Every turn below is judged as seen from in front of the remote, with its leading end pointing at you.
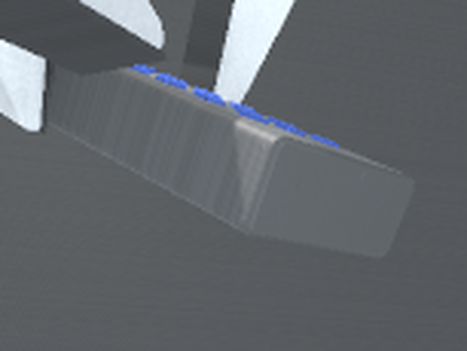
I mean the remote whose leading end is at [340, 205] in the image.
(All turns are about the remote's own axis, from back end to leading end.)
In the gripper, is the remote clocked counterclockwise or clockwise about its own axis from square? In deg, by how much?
9° clockwise
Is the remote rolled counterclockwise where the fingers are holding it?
no
